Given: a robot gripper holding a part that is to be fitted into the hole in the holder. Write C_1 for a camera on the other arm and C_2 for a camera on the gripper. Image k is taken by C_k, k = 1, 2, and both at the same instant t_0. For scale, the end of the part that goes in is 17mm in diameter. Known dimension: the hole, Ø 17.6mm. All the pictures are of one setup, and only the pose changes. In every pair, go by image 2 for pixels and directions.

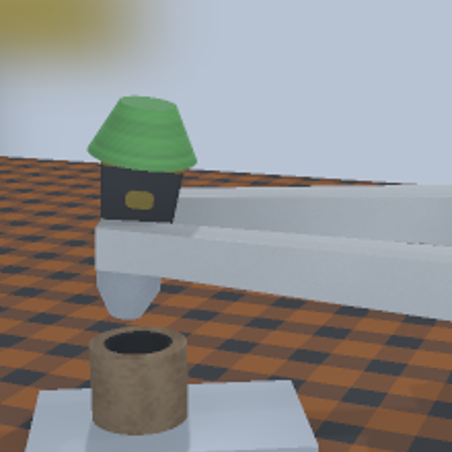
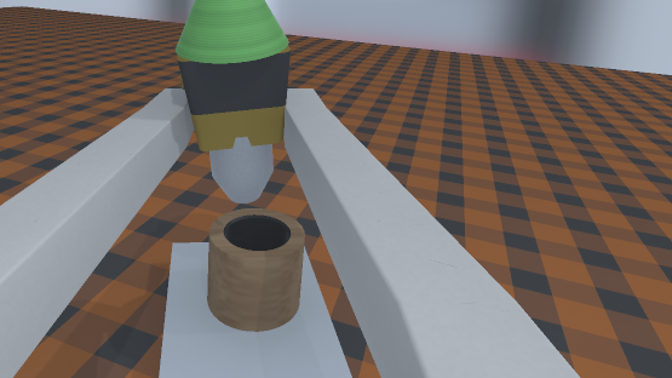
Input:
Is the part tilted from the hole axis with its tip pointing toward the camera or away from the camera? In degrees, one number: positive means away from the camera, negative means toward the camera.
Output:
8.5
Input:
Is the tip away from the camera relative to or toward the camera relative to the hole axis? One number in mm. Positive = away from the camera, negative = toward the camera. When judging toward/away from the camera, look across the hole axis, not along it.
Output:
2.6
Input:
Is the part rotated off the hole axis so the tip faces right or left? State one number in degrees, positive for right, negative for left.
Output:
6.0
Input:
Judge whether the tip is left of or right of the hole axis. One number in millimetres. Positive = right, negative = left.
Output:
-4.1
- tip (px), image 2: (244, 193)
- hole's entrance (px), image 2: (257, 231)
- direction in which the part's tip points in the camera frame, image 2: [0.05, 0.92, 0.38]
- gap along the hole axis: 10.1 mm

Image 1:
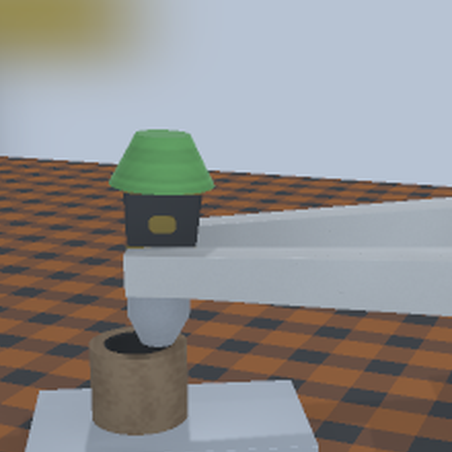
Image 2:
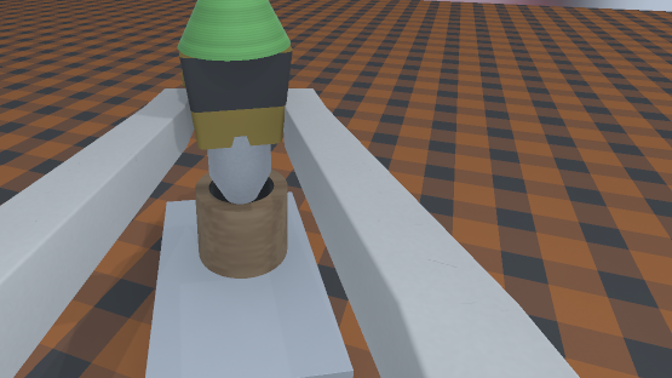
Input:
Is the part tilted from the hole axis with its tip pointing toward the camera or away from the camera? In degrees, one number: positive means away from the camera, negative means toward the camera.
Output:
2.8
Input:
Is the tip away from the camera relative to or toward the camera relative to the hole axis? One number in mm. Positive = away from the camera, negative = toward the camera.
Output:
-5.4
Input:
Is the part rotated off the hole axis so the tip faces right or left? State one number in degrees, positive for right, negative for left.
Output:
0.8
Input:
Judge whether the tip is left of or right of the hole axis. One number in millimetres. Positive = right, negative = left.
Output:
-0.1
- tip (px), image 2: (241, 194)
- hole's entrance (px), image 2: (241, 185)
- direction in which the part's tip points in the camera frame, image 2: [0.02, 0.93, 0.36]
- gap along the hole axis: 0.4 mm

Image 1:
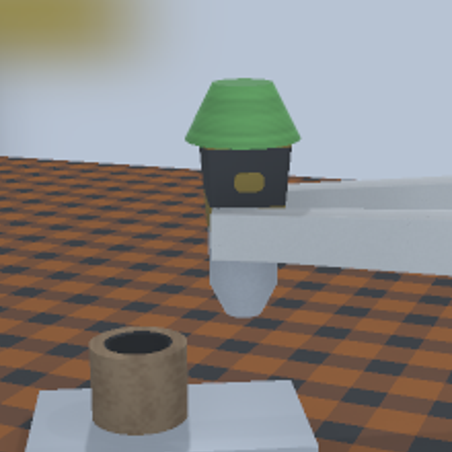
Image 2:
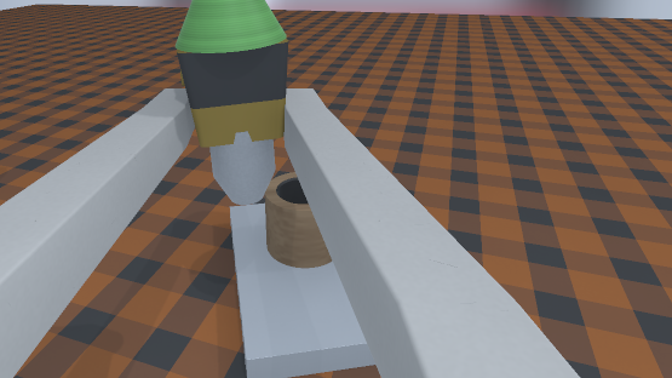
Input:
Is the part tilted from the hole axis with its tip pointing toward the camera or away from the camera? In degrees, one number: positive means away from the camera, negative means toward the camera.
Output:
-0.1
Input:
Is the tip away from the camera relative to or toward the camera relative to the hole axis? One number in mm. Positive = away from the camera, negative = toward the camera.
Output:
-29.6
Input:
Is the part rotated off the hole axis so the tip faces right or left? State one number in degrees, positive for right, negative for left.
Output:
2.6
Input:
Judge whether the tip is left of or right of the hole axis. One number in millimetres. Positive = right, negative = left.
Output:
-17.4
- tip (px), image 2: (246, 196)
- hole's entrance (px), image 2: (303, 189)
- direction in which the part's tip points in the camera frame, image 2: [0.07, 0.95, 0.29]
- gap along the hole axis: 15.0 mm

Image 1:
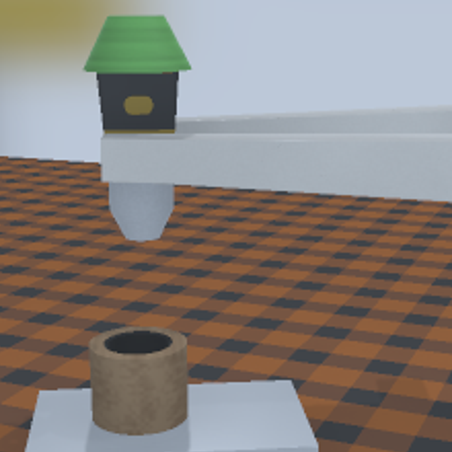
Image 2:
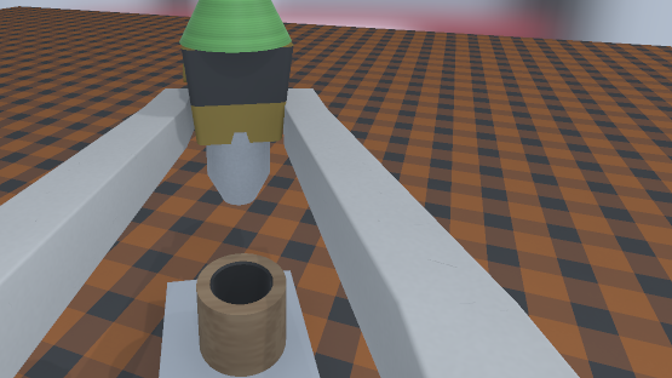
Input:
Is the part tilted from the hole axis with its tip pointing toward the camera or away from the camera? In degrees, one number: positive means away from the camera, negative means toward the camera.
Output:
0.0
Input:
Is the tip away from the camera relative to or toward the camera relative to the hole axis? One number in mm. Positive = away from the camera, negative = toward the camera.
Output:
-2.2
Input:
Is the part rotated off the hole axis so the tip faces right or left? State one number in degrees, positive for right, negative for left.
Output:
0.0
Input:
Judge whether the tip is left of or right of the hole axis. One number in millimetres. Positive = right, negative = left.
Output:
-0.1
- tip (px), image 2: (239, 196)
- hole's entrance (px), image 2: (241, 281)
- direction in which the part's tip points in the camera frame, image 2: [0.00, 0.96, 0.29]
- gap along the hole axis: 29.9 mm

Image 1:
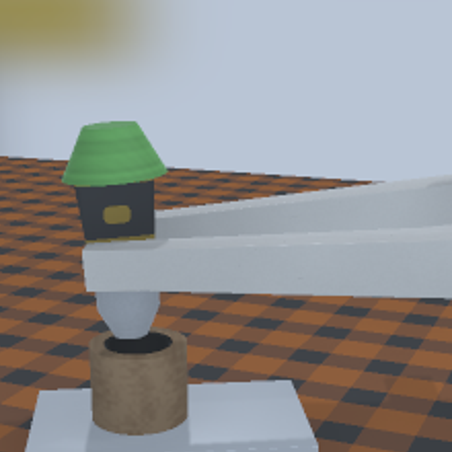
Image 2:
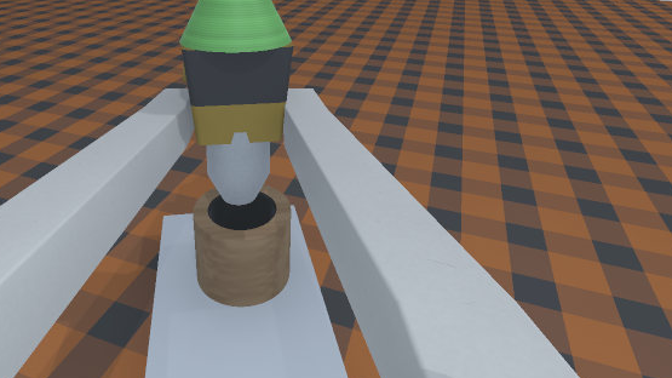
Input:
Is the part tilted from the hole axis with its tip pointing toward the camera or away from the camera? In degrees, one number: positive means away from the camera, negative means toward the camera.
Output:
-3.8
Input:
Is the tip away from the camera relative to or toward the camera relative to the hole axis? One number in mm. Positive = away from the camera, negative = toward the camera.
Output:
1.6
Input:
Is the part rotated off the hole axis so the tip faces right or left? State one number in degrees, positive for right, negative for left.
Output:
0.0
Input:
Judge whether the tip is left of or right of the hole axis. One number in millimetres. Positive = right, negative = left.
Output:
-0.7
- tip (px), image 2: (239, 196)
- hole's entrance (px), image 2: (242, 208)
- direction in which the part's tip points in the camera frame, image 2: [0.00, 0.96, 0.29]
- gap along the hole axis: 2.8 mm
